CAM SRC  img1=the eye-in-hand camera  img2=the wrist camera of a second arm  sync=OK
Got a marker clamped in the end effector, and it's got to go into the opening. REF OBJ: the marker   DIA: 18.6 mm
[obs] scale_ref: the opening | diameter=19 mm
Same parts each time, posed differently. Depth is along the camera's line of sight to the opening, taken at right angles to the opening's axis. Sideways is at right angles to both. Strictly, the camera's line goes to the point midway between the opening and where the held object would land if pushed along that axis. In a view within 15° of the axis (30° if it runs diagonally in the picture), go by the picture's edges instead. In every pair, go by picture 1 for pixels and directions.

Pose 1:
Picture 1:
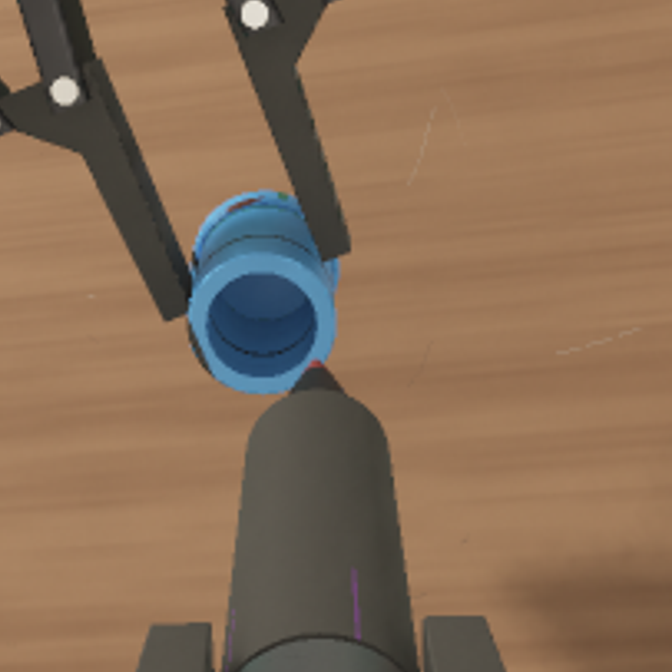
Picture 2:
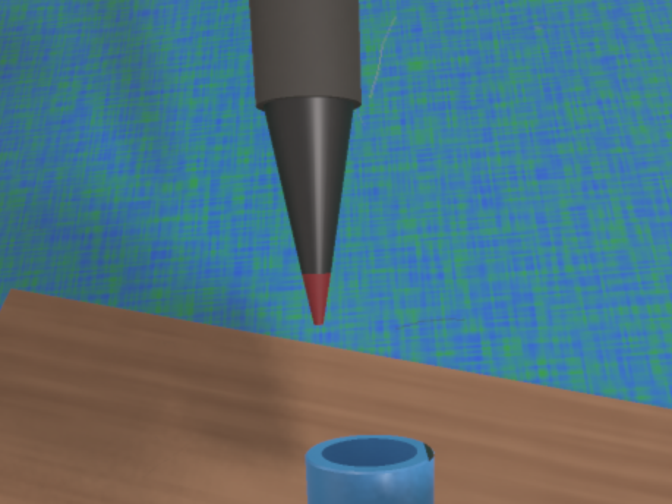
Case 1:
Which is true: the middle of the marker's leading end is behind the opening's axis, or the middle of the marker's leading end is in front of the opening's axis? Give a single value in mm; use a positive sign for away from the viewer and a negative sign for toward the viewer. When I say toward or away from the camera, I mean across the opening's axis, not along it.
-2.3
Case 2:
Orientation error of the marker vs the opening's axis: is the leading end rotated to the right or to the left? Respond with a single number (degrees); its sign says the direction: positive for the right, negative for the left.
1
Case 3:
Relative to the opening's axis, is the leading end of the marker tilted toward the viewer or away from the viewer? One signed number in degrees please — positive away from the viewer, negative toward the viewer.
2
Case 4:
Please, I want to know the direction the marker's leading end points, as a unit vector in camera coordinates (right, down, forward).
[0.03, -0.31, 0.95]

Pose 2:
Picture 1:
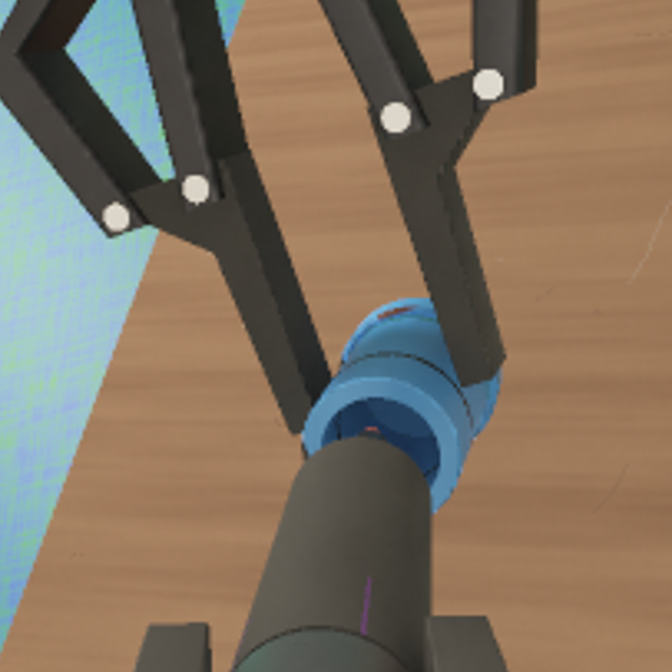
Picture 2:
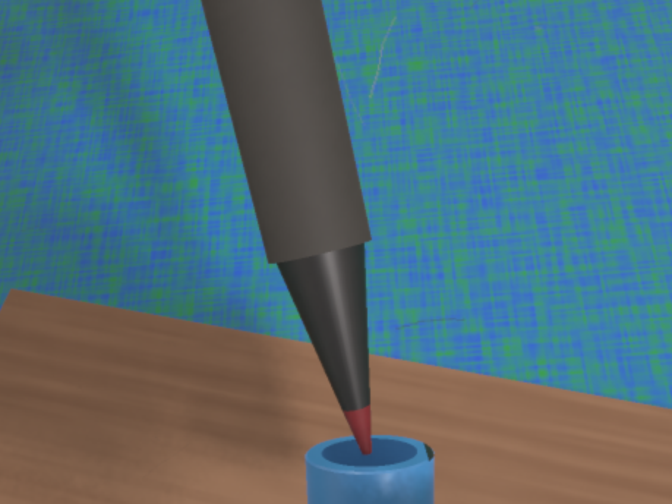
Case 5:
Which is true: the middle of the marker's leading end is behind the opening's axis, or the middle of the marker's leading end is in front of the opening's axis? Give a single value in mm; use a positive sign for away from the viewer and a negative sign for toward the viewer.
-3.2
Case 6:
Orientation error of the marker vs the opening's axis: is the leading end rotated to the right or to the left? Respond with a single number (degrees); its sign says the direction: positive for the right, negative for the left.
-5
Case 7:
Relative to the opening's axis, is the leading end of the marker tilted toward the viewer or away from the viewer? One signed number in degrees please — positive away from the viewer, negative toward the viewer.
10
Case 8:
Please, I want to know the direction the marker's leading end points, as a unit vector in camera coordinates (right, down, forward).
[0.11, -0.21, 0.97]
